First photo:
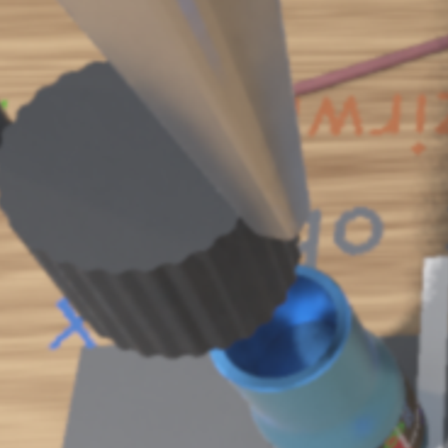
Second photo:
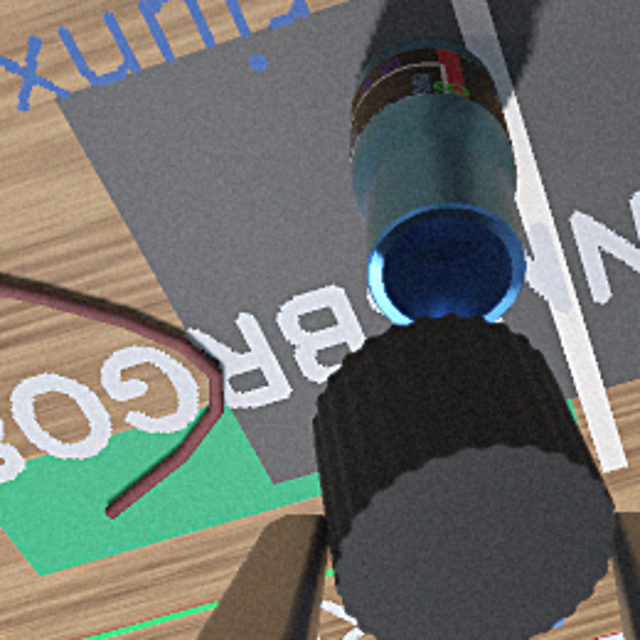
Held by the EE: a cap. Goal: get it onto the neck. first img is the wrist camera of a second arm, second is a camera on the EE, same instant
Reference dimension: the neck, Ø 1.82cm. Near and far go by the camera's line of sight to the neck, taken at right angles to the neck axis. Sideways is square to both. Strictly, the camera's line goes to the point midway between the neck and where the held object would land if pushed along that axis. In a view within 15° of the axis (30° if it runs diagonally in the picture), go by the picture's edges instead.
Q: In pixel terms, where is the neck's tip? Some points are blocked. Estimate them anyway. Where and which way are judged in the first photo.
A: (278, 324)
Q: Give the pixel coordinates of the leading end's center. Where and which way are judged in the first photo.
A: (185, 257)
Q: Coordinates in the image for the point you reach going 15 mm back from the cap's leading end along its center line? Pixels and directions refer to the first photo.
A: (146, 183)
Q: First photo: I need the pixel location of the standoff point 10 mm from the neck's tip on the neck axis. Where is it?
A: (252, 289)
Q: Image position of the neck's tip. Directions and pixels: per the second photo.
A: (447, 274)
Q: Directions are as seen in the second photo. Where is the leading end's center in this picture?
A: (436, 418)
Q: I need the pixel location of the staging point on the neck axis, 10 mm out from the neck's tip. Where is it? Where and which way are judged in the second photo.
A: (454, 326)
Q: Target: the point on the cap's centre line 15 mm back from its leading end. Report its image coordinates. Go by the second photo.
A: (469, 523)
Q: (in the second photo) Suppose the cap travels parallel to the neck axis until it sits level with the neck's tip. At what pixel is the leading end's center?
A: (424, 295)
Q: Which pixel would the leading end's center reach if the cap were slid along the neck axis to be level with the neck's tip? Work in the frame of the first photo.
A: (251, 338)
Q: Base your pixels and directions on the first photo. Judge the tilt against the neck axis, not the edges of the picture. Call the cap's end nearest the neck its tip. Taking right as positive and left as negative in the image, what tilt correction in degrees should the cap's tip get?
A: 5.8°
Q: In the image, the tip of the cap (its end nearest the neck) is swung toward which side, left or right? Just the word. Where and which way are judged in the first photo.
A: left
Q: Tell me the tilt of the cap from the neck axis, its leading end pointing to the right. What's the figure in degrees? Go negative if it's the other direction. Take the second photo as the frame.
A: -7.2
